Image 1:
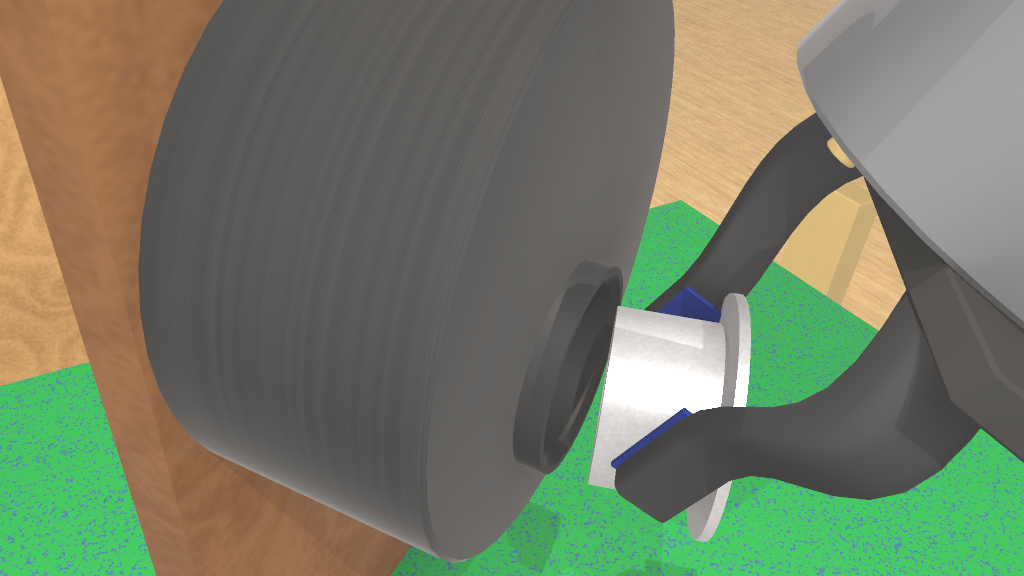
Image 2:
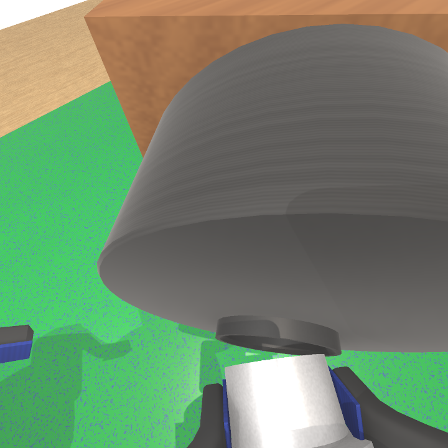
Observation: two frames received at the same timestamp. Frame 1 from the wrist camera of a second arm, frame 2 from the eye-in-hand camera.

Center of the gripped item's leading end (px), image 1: (602, 393)
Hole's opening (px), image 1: (584, 370)
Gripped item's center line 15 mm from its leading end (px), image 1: (676, 407)
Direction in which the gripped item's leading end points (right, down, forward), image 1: [-0.98, -0.17, 0.12]
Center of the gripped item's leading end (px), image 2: (273, 361)
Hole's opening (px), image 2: (274, 346)
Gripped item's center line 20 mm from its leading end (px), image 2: (287, 432)
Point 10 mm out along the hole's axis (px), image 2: (274, 378)
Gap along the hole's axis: 4.6 mm
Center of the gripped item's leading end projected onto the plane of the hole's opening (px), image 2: (273, 347)
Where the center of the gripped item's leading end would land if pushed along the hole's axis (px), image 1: (582, 386)
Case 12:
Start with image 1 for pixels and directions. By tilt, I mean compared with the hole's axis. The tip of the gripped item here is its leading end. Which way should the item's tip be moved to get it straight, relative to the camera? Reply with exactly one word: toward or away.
away
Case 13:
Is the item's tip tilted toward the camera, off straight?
Yes.
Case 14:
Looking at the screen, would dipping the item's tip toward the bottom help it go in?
No
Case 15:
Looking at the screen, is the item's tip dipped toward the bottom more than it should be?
Yes
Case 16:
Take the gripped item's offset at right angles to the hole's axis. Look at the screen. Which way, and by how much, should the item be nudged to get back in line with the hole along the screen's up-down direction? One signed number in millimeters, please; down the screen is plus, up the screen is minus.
-3.2 mm
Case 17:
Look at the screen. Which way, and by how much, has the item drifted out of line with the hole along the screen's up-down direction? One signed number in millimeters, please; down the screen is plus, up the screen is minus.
+3.2 mm
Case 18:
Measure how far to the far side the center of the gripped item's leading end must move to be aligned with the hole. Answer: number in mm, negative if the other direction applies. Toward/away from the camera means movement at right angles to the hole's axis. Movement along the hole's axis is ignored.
-3.1
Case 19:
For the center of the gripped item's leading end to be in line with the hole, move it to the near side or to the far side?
Near side
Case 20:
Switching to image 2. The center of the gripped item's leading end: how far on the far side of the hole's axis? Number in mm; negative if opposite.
+4.4
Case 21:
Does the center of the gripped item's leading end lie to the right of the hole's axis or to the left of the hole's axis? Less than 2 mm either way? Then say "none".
none
